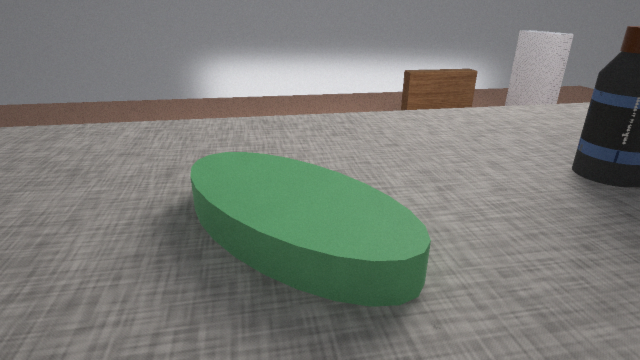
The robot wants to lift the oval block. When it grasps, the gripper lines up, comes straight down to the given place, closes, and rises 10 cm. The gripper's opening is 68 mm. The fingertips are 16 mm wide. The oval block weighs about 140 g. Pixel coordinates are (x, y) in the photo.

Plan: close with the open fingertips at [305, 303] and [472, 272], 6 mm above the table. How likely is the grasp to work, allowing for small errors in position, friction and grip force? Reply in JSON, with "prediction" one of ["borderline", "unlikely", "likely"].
{"prediction": "unlikely"}
